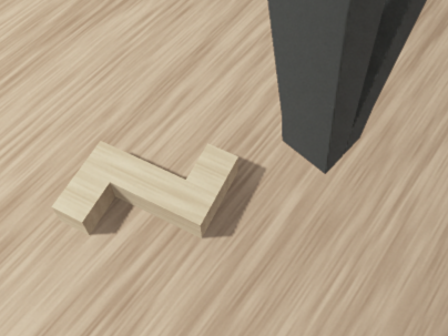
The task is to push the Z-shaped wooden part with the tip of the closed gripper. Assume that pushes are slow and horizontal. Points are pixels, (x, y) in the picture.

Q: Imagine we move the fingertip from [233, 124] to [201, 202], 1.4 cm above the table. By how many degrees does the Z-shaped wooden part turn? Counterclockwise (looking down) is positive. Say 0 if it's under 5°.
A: -34
